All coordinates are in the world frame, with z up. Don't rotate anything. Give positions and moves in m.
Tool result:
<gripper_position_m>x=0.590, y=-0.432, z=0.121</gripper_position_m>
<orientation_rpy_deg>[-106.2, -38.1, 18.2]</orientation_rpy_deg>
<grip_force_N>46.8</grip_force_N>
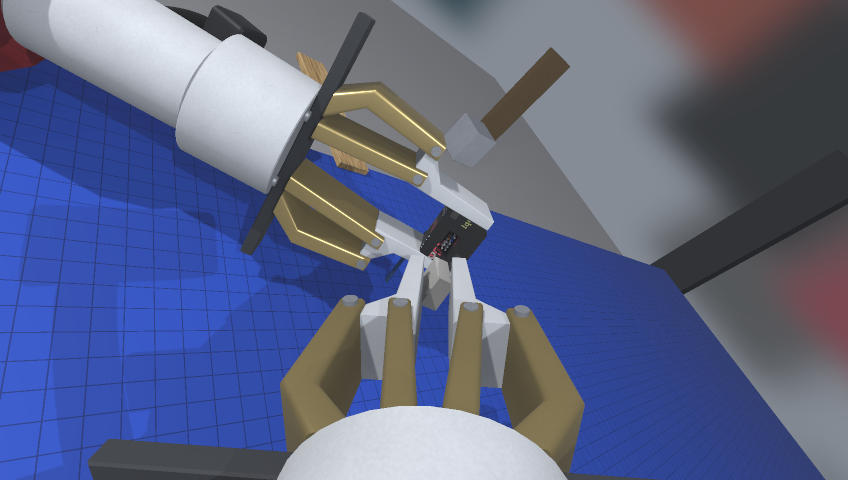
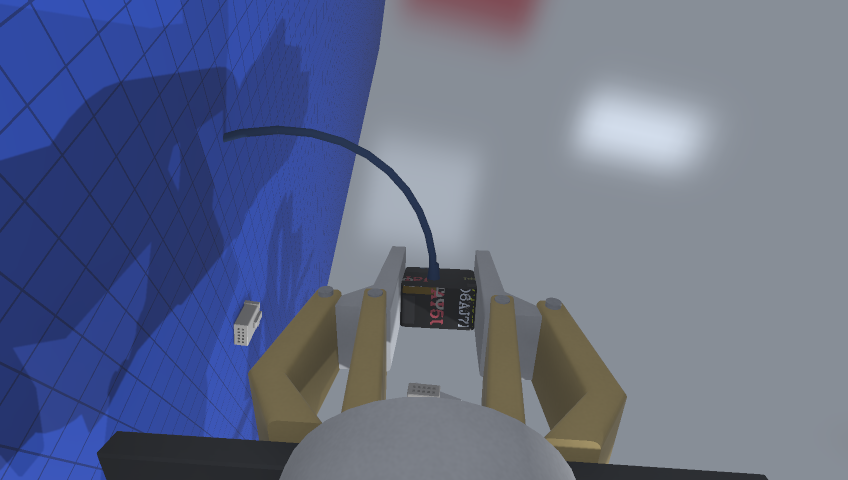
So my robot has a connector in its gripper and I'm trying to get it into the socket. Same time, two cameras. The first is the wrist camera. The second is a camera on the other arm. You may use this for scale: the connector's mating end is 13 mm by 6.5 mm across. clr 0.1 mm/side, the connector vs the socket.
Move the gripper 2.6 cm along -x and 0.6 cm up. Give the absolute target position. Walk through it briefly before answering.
Now at x=0.590, y=-0.432, z=0.121
Move by x=-0.026, y=0.000, z=0.006
x: 0.590 - 0.026 = 0.564
y: -0.432 + 0.000 = -0.432
z: 0.121 + 0.006 = 0.127
Answer: x=0.564, y=-0.432, z=0.127
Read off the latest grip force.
46.8 N
